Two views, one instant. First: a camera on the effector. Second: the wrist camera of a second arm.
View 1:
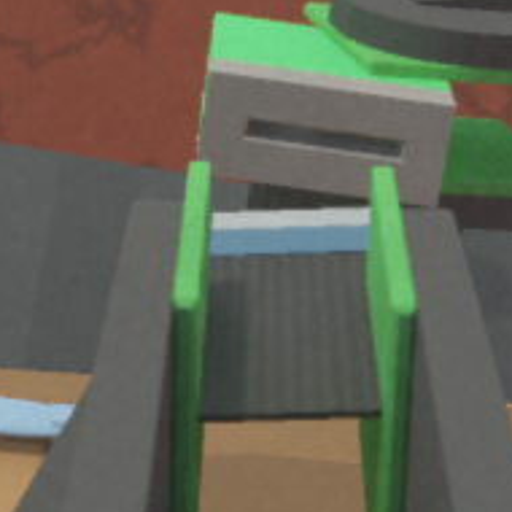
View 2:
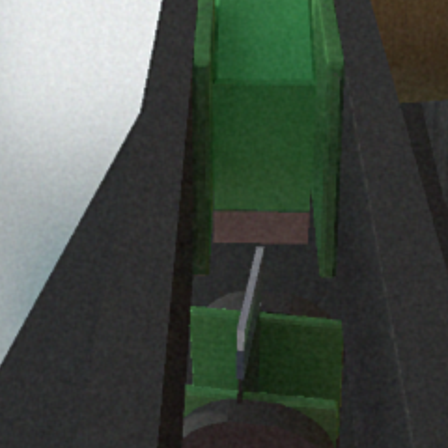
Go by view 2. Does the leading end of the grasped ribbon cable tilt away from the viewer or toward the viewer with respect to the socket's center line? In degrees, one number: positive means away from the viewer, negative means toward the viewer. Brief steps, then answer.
Leading end at (250, 287)
20 mm back along its center line: (248, 381)
If it were straight, that would be at (248, 381)
The difference has a component of 0.0 px toward the viewer
At about 5.88 px/mm, that's 0.0 / 5.88 = 0.0 mm
Its tail end leans asin(0.0 / 20) = 0° that way
So: 0

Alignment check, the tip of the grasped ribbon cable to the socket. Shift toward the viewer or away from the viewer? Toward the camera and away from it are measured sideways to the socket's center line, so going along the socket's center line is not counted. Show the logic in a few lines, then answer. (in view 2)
View 2: leading end at (250, 287), socket at (259, 167)
View 1: leading end at (299, 215), socket at (324, 139)
Let g be the gap along the axis, d the offset away from view 2's camera, and s the offset to the right in view 2
s ≈ -0.8 mm
In view 2 it looks 15.9 mm out along the axis: 0.71 g - 0.7 d = 15.9
In view 1 it looks -2.7 mm across the axis (right is positive): -0.97 d - 0.23 s = -2.7
Solving: g = 25.3 mm, d = 3.0 mm
So: Toward

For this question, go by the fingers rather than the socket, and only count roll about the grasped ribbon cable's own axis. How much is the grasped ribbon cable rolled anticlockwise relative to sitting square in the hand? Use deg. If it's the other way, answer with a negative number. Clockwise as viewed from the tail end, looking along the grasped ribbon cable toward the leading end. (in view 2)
4

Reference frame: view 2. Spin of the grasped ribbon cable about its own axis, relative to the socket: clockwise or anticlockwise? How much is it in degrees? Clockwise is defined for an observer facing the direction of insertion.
Anticlockwise, 11°
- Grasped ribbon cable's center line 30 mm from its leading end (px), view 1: (305, 360)
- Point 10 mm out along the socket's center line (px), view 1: (327, 172)
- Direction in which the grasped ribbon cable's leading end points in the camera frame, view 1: [0.00, -0.30, 0.96]
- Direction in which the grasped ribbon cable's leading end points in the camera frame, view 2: [0.00, -0.80, -0.59]
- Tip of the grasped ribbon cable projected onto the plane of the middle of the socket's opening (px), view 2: (253, 149)
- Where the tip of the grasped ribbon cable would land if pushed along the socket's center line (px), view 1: (294, 128)

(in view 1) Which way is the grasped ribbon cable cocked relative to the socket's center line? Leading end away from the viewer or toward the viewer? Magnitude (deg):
0°

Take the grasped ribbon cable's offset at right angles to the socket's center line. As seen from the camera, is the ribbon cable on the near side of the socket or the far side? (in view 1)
near

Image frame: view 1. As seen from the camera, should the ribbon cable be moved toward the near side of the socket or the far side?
far
